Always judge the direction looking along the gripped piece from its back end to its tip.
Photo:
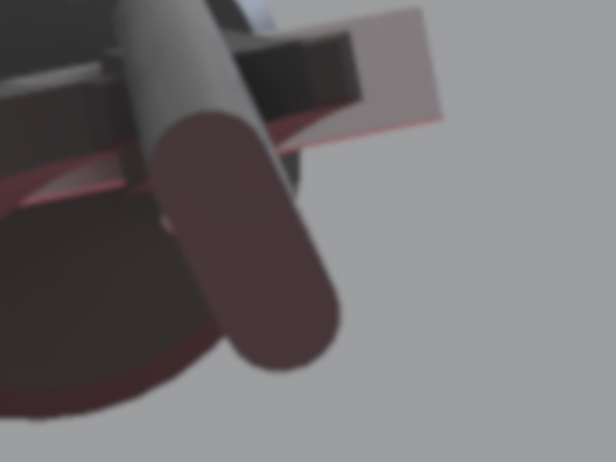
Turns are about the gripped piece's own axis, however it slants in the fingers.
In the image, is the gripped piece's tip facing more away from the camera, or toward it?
Toward

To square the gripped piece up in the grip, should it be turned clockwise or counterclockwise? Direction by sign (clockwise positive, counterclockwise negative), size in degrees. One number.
-18
